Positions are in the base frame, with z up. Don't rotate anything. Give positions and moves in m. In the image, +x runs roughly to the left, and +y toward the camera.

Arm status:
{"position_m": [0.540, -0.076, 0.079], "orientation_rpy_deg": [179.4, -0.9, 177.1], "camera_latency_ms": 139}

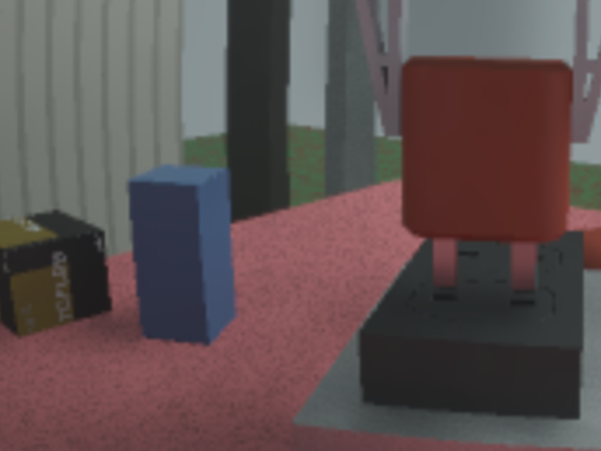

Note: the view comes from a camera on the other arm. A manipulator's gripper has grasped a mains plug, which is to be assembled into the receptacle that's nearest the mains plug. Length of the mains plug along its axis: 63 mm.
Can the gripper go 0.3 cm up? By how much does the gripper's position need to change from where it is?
[0.000, 0.000, 0.003]
